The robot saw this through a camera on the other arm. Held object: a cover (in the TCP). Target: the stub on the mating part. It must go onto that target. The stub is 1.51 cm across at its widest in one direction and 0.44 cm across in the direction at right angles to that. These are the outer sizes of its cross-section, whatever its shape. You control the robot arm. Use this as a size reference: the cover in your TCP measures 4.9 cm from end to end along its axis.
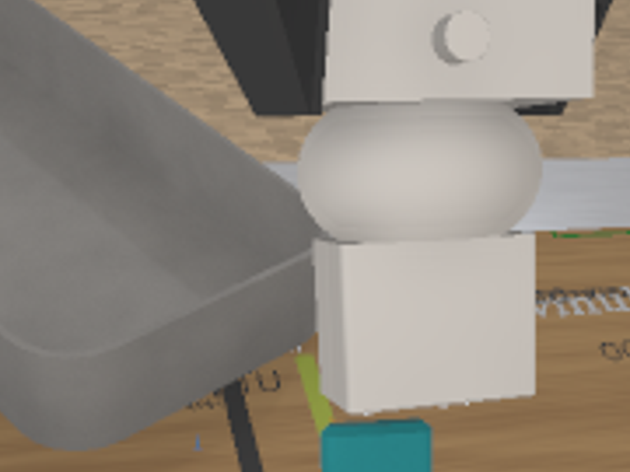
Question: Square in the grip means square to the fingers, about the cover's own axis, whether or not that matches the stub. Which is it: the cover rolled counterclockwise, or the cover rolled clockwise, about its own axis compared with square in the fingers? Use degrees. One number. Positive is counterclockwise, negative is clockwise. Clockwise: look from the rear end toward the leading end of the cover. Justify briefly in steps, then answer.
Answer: Across its leading end, its midline runs from (333, 404) to (515, 385)
Square in the fingers, that would run from (359, 412) to (486, 379)
So it's rolled about 29° clockwise
Answer: -29
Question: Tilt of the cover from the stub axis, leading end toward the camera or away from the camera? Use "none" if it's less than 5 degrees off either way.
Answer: none
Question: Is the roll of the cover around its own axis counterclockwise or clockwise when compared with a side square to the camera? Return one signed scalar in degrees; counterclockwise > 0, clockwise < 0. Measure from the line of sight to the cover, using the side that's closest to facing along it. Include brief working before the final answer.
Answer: Across its leading end, its midline runs from (333, 404) to (515, 385)
Square to the camera, that would run from (330, 397) to (523, 391)
So it's rolled about 19° counterclockwise
Answer: 19
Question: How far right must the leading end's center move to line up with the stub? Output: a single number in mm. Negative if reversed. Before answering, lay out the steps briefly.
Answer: Leading end at (426, 394), stub at (376, 422)
Gap along the axis ≈ 3.9 mm
Pushed straight on, it lands at (426, 423)
Its miss has a component of 50.7 px right
Scale that way ≈ 7.52 px/mm
Offset = 50.7 / 7.52 = 6.7 mm
Answer: -6.7
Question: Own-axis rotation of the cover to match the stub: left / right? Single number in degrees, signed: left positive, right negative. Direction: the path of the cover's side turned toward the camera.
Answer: 9
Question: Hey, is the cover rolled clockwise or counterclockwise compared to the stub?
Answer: Counterclockwise
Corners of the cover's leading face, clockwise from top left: (319, 393), (494, 376), (538, 395), (348, 415)
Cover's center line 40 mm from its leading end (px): (417, 74)
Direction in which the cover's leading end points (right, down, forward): [0.03, 0.96, 0.26]
